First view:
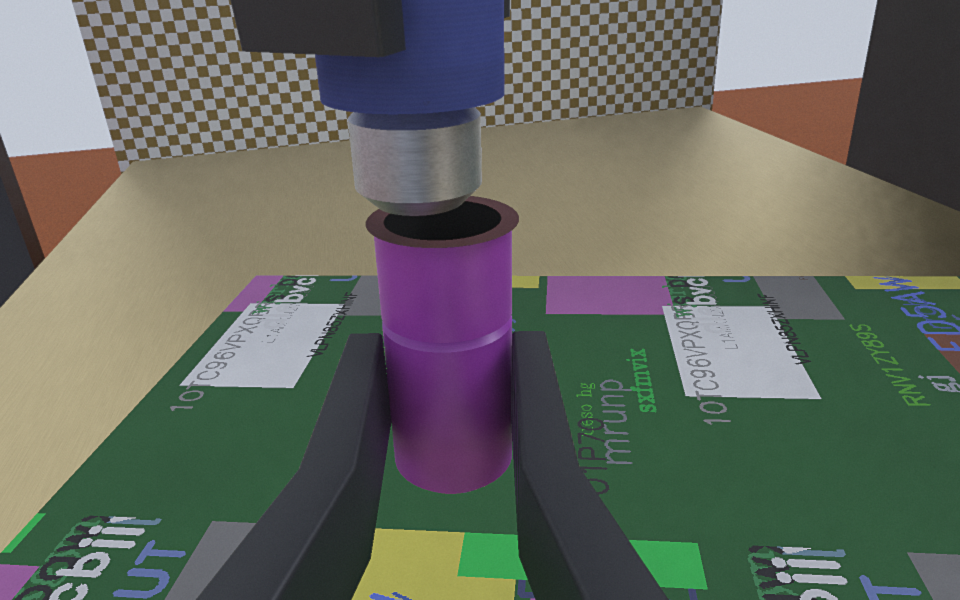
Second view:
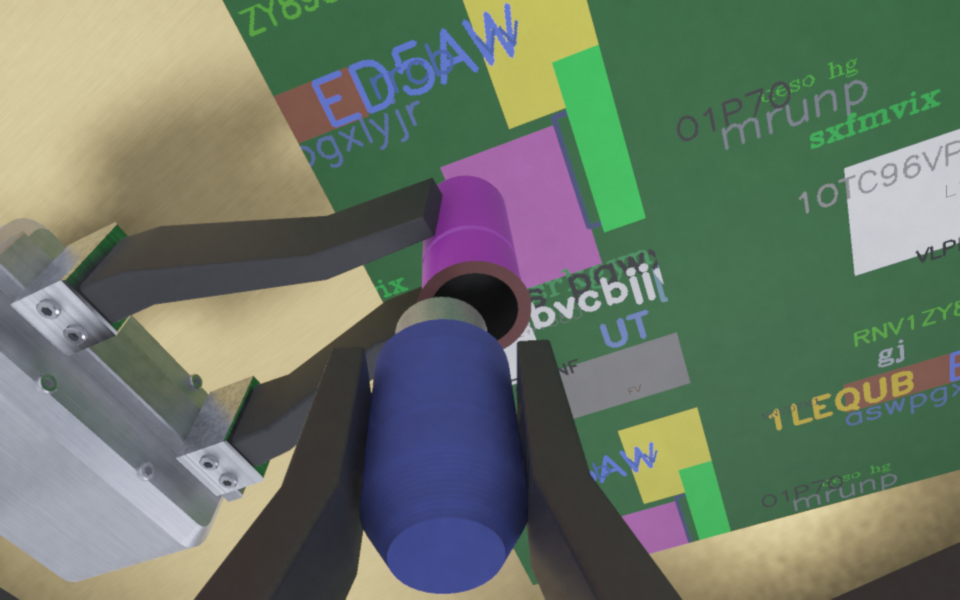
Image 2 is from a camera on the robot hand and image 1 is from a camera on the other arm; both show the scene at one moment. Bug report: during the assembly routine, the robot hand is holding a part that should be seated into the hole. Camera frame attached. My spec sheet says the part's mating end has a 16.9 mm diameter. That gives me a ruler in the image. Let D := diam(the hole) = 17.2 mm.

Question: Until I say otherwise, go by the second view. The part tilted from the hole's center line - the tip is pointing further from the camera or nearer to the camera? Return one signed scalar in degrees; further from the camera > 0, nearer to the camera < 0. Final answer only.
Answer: 0
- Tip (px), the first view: [419, 201]
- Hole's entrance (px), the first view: [442, 219]
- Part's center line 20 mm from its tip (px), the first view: [410, 45]
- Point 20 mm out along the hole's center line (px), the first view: [435, 77]
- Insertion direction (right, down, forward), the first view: [0.02, 0.89, 0.45]
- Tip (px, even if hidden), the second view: [441, 327]
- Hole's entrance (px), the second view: [474, 311]
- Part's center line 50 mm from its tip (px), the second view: [446, 552]
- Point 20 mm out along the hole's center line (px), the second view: [480, 376]
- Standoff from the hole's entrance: 0.48 cm
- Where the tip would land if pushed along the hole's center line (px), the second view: [440, 313]
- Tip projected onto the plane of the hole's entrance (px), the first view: [421, 234]
